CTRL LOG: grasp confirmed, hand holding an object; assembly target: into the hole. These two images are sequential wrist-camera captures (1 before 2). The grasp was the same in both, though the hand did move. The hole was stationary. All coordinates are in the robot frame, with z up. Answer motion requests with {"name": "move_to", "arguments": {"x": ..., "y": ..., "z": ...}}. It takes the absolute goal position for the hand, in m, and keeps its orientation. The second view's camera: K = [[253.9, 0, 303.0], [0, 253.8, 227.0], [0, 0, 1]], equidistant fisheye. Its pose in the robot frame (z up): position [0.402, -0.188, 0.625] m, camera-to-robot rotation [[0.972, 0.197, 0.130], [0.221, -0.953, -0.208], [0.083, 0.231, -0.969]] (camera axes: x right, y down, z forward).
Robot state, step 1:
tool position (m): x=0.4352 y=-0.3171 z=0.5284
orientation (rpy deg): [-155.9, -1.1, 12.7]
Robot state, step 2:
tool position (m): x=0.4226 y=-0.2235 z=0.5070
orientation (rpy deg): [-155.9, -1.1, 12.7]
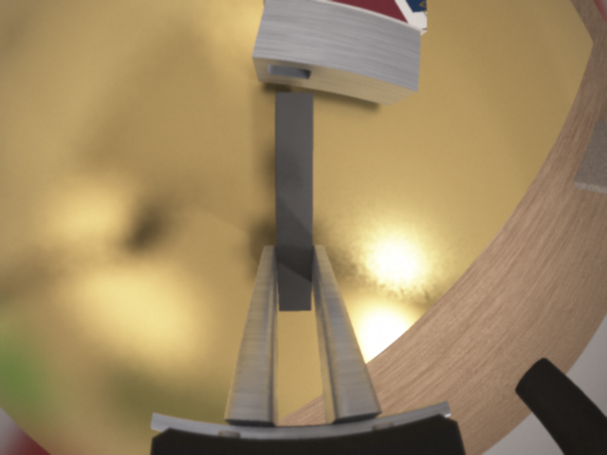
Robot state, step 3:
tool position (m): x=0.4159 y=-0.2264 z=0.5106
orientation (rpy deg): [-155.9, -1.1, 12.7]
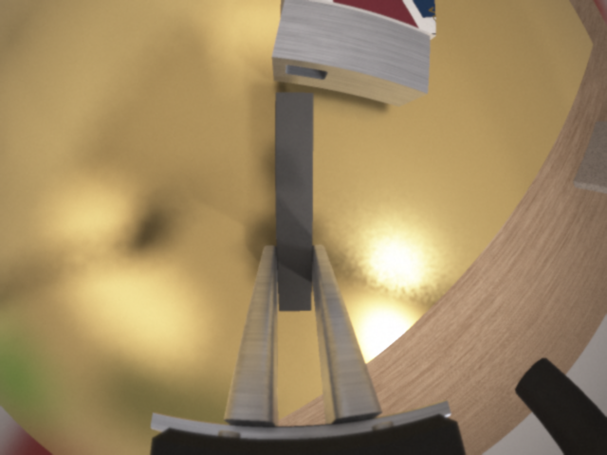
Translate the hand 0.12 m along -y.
{"name": "move_to", "arguments": {"x": 0.4159, "y": -0.3464, "z": 0.5106}}
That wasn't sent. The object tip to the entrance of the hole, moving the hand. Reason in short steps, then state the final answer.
Now at x=0.4159 y=-0.2264 z=0.5106
Move by x=0.0026 y=0.0104 z=0.0046
x: 0.4159 + 0.0026 = 0.4185
y: -0.2264 + 0.0104 = -0.2160
z: 0.5106 + 0.0046 = 0.5152
So: {"name": "move_to", "arguments": {"x": 0.4185, "y": -0.2160, "z": 0.5152}}
